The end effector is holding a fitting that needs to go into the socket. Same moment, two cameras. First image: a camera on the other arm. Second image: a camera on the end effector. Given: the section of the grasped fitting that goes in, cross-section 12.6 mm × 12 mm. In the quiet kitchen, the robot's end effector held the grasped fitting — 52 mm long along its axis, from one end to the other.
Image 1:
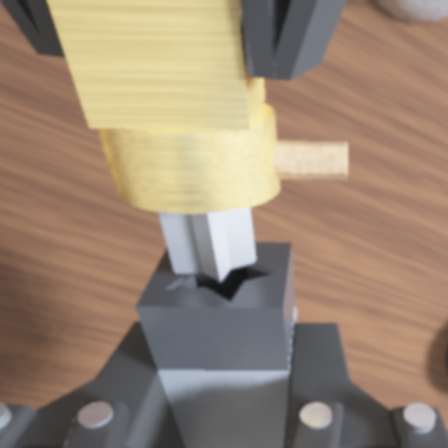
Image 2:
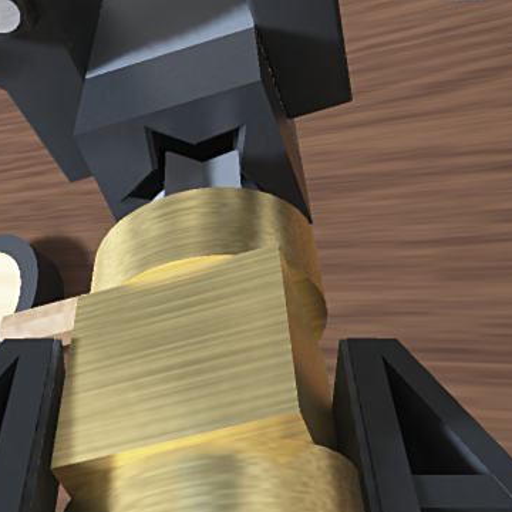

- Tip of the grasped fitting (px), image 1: (214, 262)
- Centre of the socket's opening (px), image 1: (221, 271)
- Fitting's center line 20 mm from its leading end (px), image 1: (187, 119)
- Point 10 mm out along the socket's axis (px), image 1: (209, 210)
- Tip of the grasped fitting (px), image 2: (202, 187)
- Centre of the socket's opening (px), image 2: (196, 181)
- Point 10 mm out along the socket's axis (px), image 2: (196, 239)
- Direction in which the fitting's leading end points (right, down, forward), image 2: [-0.01, -0.51, 0.86]
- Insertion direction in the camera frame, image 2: [0.00, -0.50, 0.86]
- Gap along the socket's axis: 1.6 mm
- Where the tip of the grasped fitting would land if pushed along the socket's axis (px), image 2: (202, 179)
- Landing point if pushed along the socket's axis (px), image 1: (216, 271)
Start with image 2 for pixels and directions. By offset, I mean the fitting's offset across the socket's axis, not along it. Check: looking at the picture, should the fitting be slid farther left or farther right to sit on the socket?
Farther left
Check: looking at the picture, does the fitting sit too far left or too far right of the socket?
Too far right
